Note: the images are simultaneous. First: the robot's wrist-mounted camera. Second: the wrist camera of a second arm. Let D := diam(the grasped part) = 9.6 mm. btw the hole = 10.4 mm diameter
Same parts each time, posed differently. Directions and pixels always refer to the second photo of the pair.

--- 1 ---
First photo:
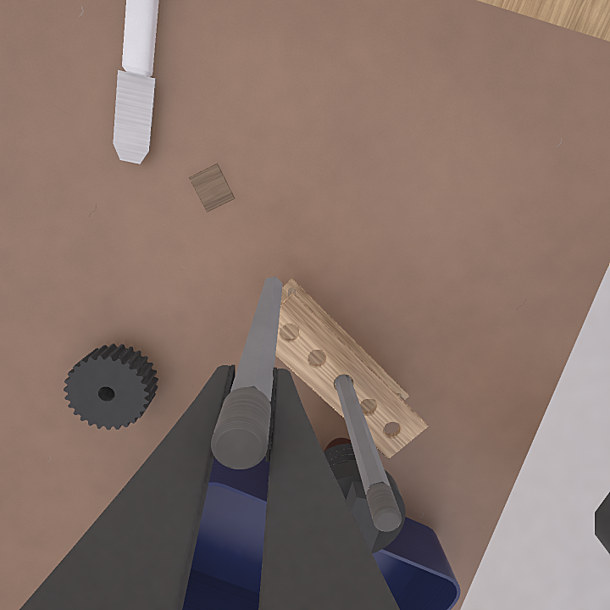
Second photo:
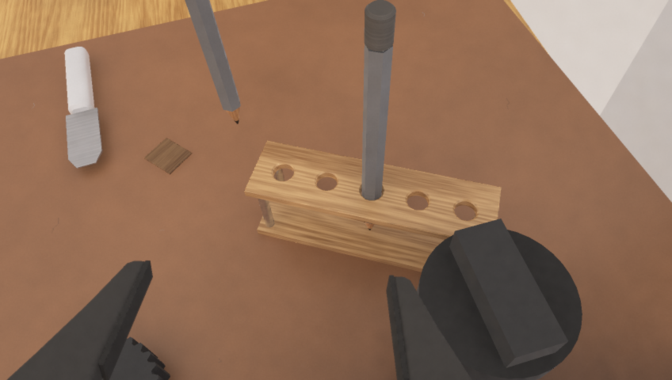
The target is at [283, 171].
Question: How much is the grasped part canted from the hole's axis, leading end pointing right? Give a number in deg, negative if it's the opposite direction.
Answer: 1
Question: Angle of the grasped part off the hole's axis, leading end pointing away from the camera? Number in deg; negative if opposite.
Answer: 0
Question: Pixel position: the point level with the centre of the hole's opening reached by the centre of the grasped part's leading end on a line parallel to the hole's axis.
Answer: [241, 135]

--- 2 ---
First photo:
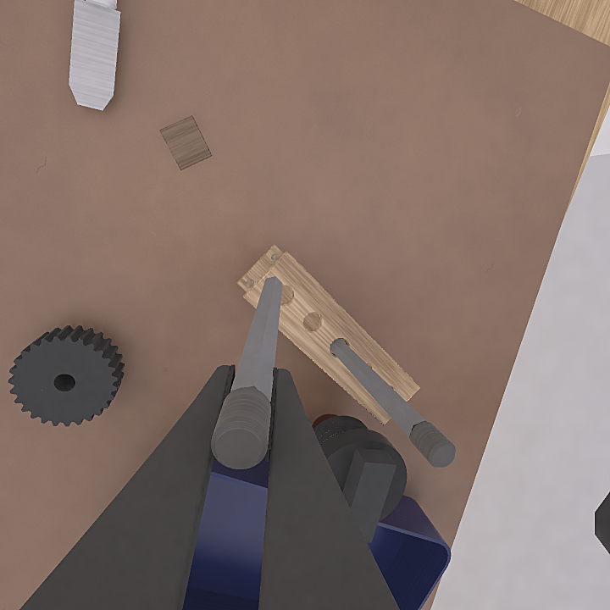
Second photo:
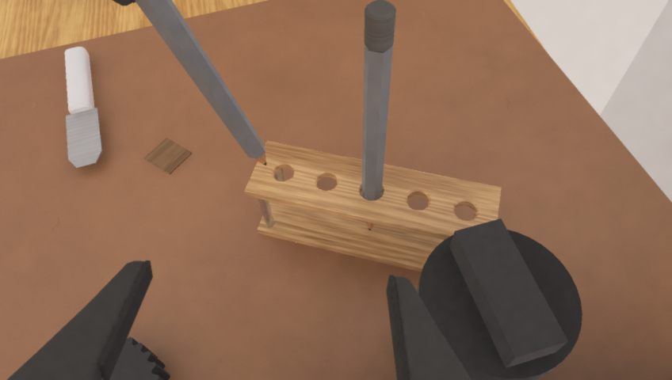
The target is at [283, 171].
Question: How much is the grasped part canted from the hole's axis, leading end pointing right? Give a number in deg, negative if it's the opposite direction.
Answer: 11
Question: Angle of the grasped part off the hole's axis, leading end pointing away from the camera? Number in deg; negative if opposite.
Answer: 5
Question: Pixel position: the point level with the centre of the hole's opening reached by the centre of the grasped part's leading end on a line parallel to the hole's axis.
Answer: [265, 164]

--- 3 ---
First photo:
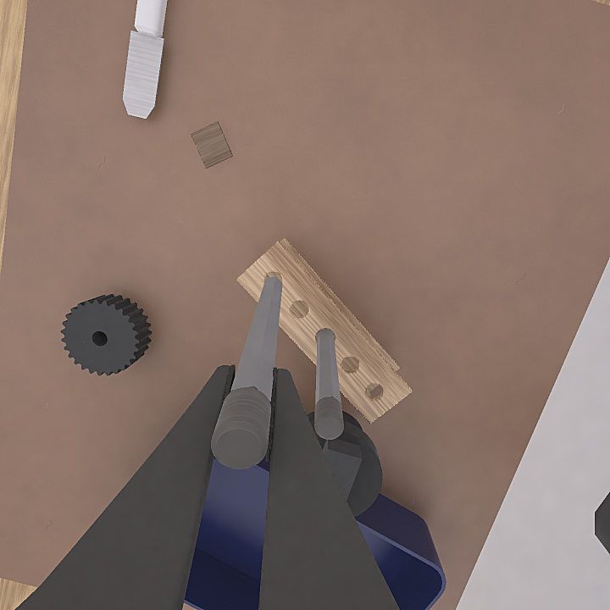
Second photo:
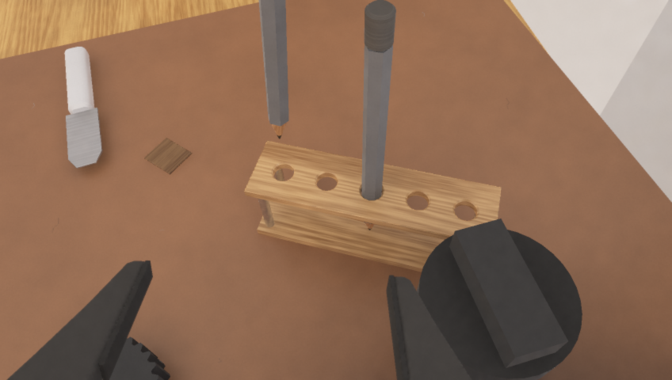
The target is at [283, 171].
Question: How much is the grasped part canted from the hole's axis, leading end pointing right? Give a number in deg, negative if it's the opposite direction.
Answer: -5
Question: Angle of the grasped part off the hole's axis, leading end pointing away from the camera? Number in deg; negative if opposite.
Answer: 2
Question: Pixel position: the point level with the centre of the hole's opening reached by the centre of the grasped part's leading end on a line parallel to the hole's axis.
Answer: [284, 164]

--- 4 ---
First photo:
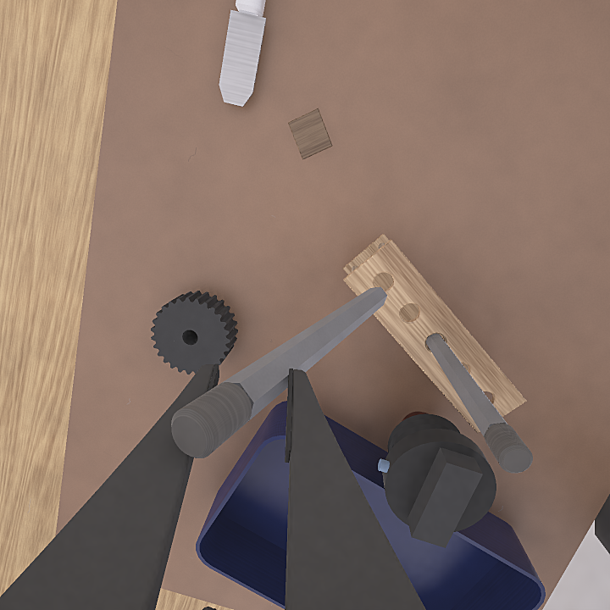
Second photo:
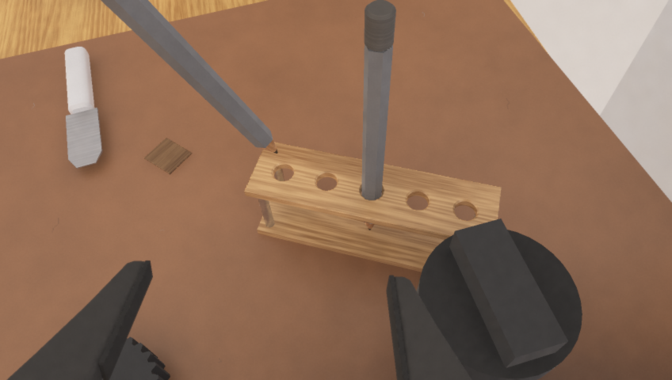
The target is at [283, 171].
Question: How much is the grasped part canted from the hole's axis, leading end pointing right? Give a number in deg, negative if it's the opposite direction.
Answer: 19
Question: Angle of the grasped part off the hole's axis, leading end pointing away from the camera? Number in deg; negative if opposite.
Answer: 6
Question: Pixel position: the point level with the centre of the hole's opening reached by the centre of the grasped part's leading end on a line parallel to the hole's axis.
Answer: [281, 174]

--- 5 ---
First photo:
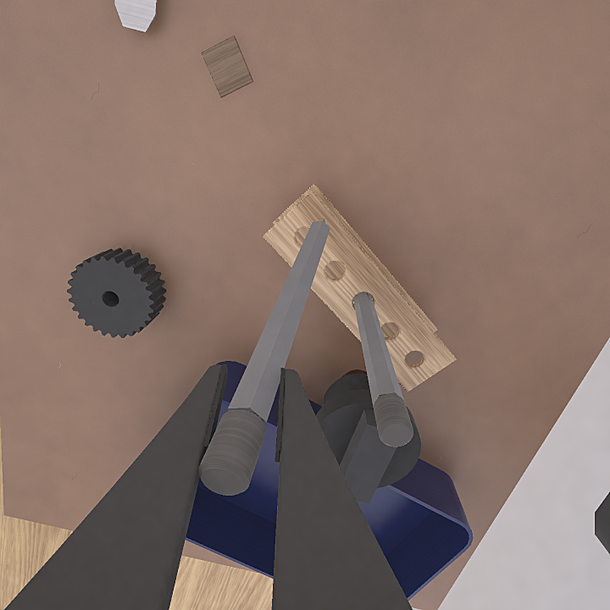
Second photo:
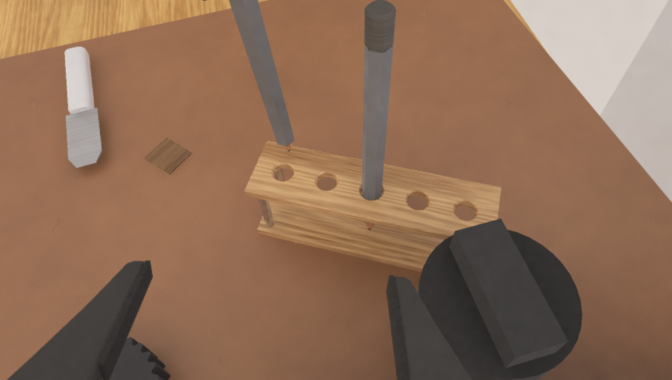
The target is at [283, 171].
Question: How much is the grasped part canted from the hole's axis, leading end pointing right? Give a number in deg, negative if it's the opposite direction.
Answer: 3
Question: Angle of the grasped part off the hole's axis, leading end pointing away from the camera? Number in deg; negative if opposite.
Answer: 12
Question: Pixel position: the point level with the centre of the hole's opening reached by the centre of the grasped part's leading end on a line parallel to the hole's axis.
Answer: [289, 151]
